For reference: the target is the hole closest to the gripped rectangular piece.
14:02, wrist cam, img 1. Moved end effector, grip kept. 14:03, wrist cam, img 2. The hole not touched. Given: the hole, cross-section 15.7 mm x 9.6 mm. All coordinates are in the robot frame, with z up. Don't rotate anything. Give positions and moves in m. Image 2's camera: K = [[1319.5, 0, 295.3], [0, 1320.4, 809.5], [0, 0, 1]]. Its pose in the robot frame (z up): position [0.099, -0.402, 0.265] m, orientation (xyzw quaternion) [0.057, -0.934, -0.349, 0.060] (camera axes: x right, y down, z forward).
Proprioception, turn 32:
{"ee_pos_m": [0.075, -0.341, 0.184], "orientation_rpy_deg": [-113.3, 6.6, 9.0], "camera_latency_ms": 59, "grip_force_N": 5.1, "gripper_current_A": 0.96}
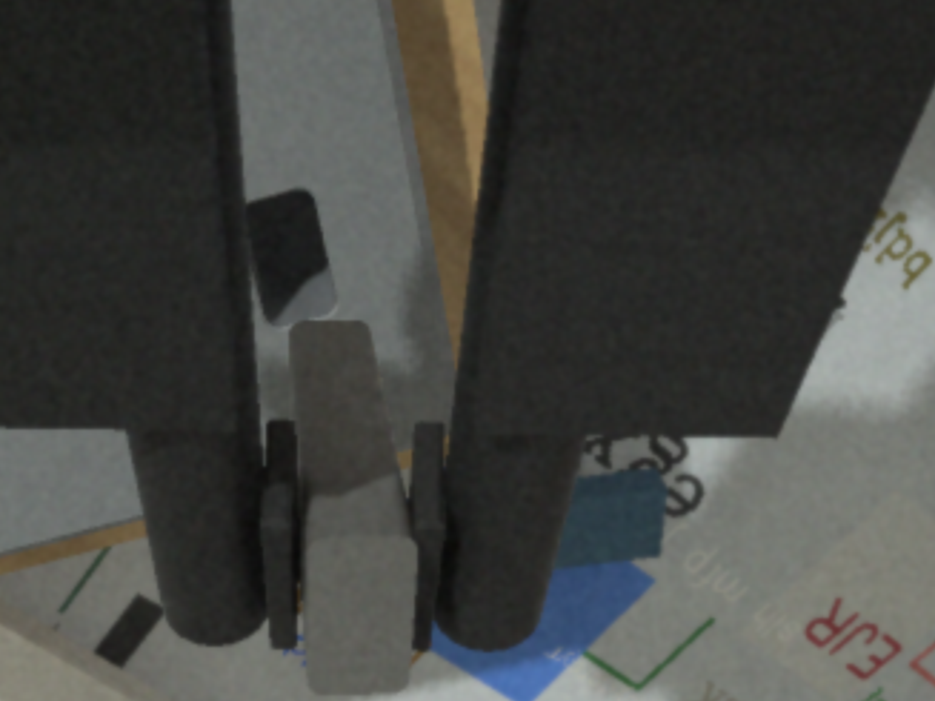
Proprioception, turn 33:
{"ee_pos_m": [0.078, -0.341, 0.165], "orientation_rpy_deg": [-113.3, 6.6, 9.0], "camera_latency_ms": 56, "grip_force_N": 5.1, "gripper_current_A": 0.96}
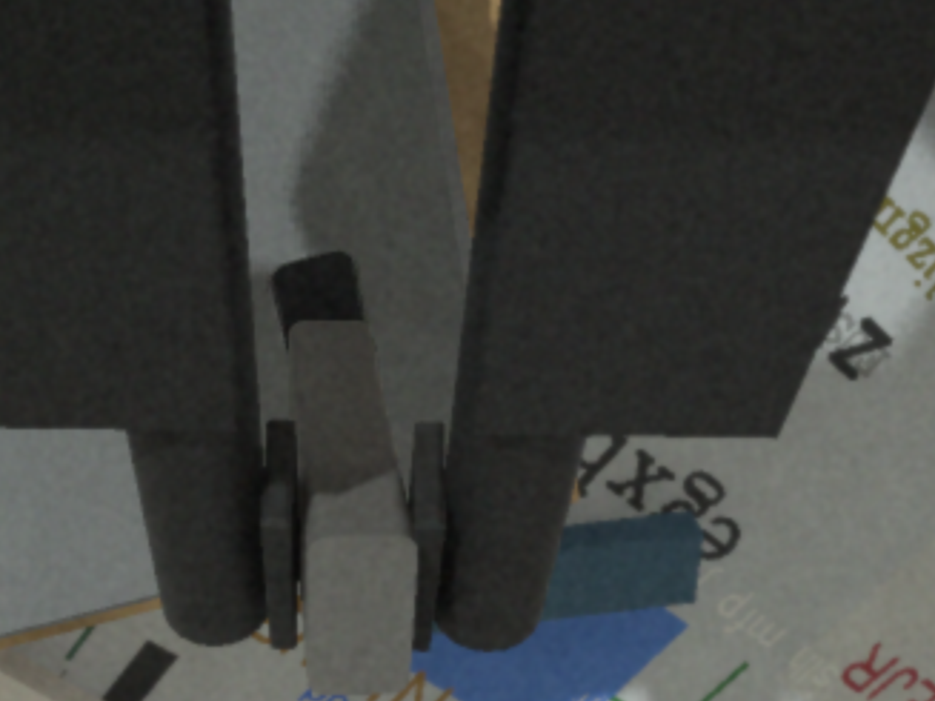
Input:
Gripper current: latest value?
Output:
0.96 A
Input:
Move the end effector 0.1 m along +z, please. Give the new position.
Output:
[0.078, -0.341, 0.265]
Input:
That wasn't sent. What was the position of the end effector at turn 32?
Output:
[0.075, -0.341, 0.184]
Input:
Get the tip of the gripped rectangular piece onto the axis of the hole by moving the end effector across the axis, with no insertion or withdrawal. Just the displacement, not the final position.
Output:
[-0.001, 0.000, 0.000]
